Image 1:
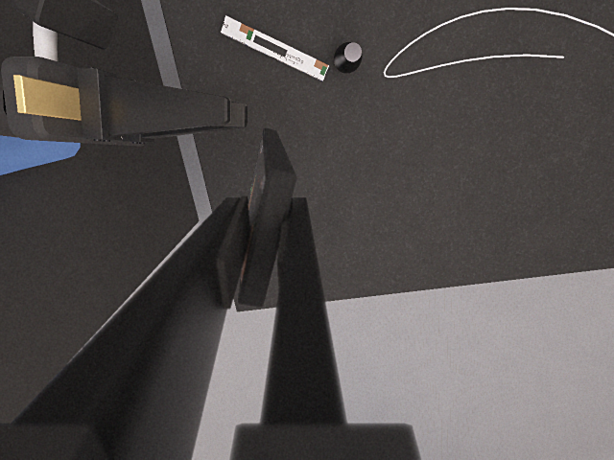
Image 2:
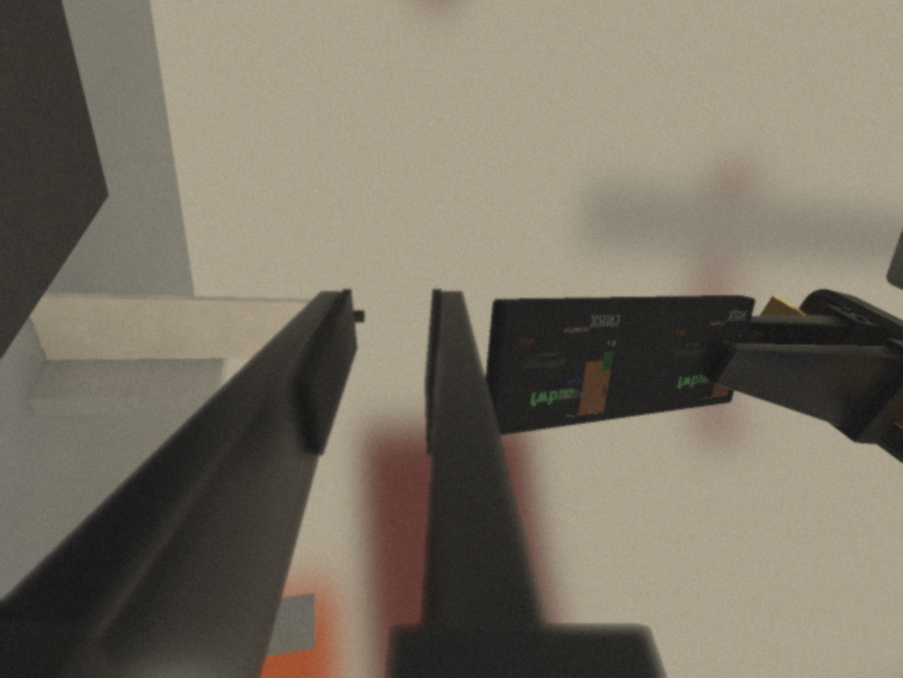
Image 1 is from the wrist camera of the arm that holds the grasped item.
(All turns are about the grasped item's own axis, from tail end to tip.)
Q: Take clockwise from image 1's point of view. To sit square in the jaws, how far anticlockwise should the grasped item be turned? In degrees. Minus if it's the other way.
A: +15

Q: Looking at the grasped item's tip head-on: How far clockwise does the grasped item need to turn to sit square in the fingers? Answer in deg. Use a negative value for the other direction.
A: +15

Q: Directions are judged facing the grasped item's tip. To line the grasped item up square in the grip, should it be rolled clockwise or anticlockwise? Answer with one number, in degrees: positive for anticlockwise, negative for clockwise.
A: -15
